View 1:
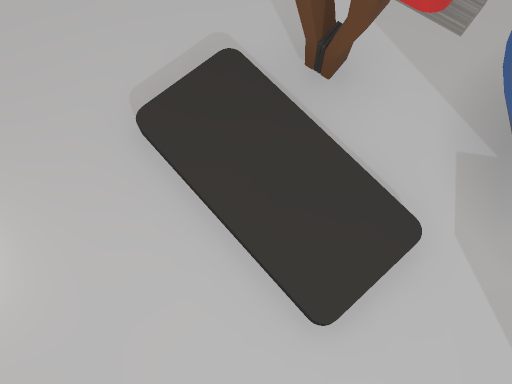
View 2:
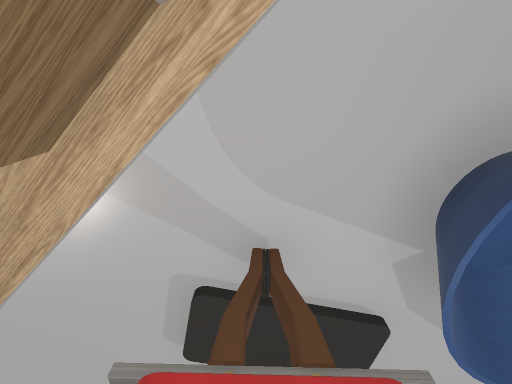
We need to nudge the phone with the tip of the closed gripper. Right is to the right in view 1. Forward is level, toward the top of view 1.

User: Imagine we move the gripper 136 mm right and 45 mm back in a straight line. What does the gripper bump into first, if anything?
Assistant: The bowl
